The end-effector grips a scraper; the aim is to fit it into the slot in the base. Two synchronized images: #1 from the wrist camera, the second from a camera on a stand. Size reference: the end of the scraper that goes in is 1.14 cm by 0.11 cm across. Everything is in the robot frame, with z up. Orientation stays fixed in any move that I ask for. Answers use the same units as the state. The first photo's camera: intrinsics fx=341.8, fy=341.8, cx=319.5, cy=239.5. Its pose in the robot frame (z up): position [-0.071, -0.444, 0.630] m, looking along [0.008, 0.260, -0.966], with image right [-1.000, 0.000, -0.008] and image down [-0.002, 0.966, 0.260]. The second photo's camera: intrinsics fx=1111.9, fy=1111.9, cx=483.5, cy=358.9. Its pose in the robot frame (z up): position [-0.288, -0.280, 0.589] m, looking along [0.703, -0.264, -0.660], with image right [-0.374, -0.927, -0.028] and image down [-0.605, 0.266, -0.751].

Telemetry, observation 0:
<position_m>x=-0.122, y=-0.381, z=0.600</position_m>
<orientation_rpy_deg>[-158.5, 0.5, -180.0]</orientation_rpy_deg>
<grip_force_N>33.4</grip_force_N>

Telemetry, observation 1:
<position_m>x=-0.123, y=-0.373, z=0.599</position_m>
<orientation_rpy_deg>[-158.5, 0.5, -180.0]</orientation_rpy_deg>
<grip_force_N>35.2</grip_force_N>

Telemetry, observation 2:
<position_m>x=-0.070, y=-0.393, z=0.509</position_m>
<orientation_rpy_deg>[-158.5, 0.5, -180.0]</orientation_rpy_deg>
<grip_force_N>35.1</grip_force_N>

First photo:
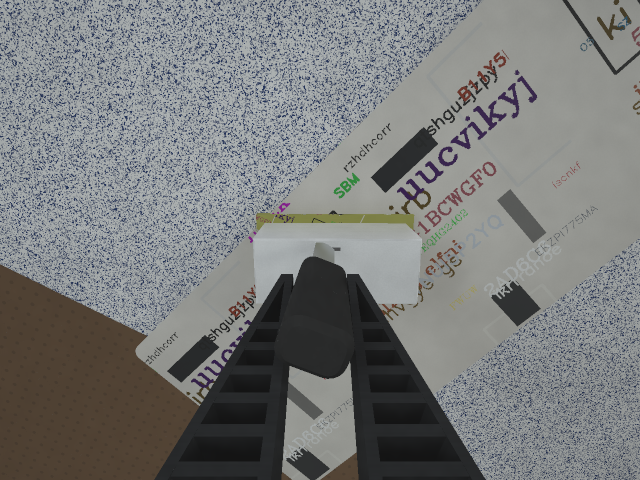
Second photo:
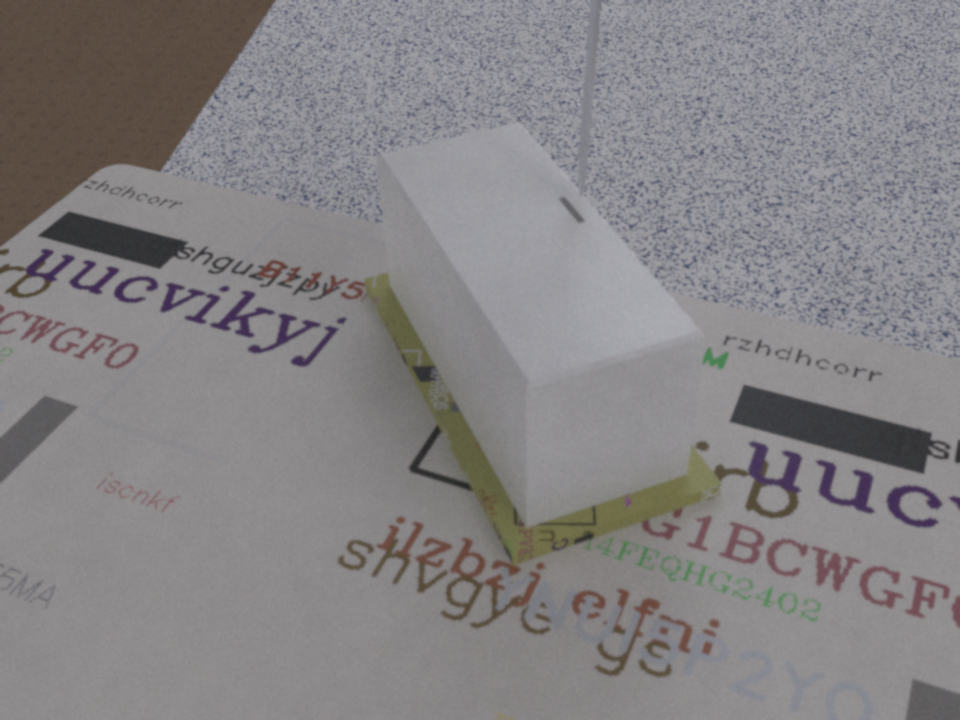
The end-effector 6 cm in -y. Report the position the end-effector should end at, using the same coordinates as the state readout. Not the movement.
x=-0.070, y=-0.453, z=0.509
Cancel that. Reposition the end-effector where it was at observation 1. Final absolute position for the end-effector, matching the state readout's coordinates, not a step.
x=-0.123, y=-0.373, z=0.599
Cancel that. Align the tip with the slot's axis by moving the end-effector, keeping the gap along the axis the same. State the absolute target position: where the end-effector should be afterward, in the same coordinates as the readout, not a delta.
x=-0.073, y=-0.389, z=0.509
